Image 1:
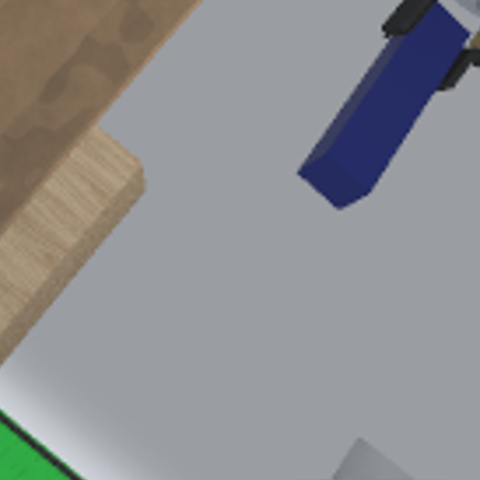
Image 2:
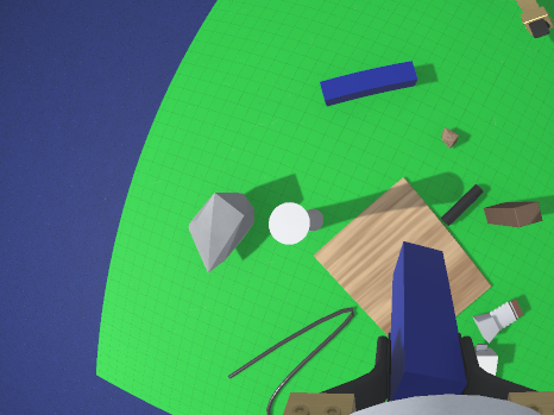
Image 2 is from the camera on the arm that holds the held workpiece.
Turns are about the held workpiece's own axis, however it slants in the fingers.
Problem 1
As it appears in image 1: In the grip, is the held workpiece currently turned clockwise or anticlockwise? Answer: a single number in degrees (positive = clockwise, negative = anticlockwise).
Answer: -15

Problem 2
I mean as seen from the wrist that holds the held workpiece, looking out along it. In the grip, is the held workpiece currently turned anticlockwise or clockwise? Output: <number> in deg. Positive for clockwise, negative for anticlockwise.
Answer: 15

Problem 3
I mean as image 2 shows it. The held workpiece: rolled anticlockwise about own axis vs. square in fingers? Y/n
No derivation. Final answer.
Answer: No

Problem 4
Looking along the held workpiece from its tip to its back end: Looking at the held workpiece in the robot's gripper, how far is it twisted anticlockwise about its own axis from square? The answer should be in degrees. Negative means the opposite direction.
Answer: 15
